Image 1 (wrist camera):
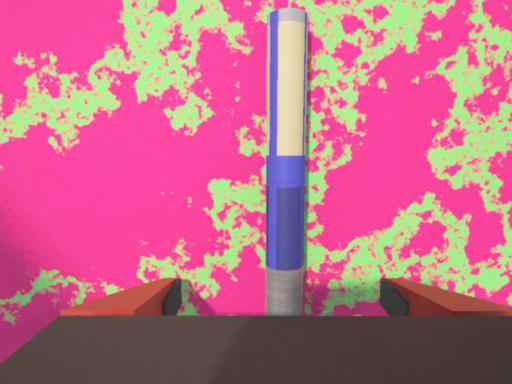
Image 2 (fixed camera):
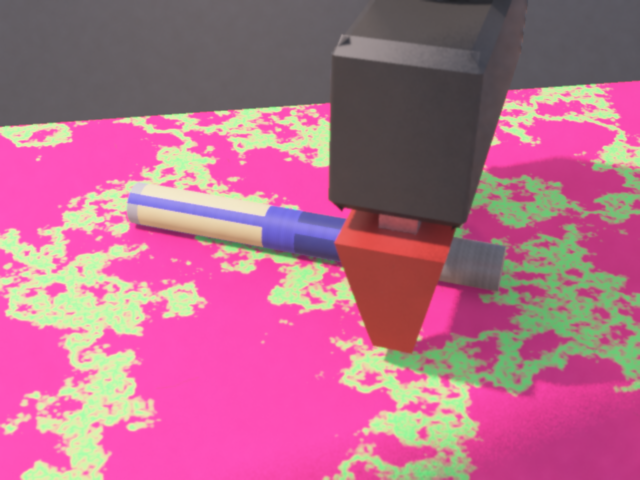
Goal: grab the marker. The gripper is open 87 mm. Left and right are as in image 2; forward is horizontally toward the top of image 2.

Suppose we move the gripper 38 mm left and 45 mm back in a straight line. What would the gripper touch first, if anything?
The marker
